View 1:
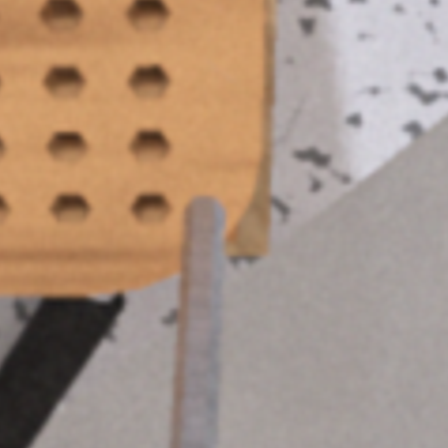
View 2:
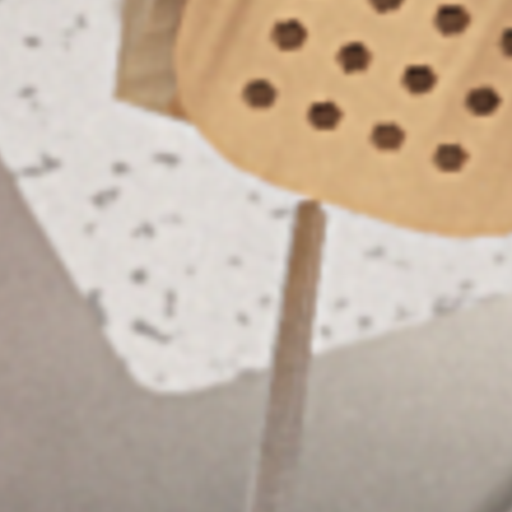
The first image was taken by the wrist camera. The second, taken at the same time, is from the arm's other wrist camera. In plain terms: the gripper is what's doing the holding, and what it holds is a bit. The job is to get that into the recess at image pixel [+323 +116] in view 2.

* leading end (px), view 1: (204, 207)
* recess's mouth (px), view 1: (149, 146)
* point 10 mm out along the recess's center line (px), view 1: (149, 209)
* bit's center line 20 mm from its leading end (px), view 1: (196, 377)
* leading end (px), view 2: (309, 213)
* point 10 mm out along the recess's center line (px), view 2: (327, 174)
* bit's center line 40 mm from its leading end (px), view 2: (271, 486)
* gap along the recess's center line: 10.1 mm
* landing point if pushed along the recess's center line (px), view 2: (306, 152)
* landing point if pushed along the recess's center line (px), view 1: (202, 144)

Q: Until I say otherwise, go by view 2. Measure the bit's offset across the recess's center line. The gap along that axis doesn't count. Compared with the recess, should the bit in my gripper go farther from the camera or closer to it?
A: It should go closer to the camera.

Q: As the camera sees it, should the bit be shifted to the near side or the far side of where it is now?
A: the near side

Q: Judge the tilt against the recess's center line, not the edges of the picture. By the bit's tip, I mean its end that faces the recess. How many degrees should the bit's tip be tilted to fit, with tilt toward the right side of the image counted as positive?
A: -6°

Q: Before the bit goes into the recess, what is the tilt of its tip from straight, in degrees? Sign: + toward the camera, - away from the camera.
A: -6°

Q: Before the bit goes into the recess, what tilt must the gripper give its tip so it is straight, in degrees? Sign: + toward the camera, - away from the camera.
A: +6°
